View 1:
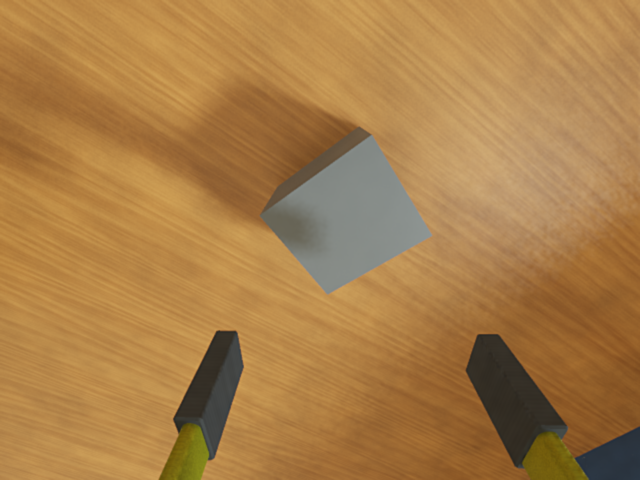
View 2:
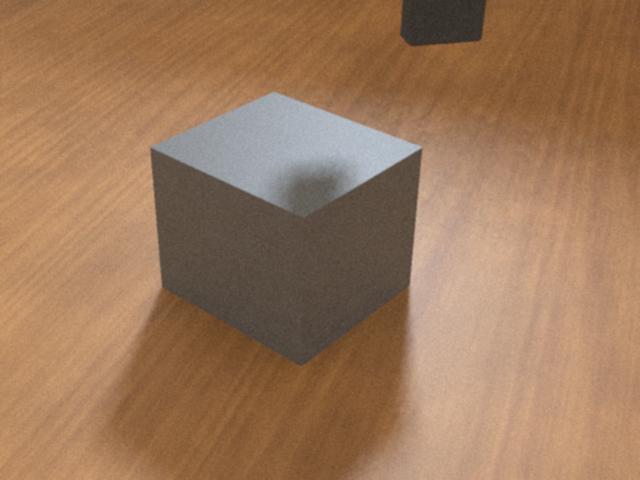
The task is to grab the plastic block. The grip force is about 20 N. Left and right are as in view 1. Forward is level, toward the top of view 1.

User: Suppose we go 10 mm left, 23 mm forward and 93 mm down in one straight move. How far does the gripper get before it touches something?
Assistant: About 51 mm
